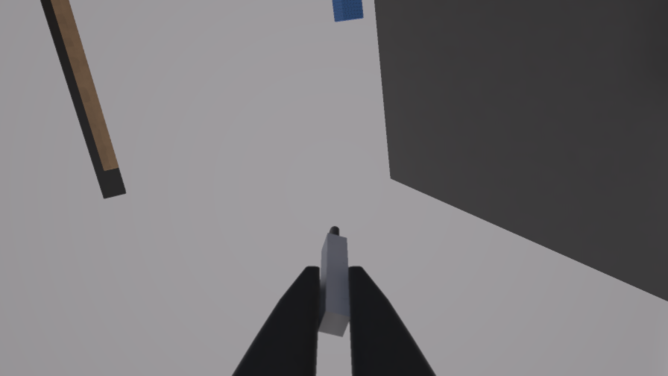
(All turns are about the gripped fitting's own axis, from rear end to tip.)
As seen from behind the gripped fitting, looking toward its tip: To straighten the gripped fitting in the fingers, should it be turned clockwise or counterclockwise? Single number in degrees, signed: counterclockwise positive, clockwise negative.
17

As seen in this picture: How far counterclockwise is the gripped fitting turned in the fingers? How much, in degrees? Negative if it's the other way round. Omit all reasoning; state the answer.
-17

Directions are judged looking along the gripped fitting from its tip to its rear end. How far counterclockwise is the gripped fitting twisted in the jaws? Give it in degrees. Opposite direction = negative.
17
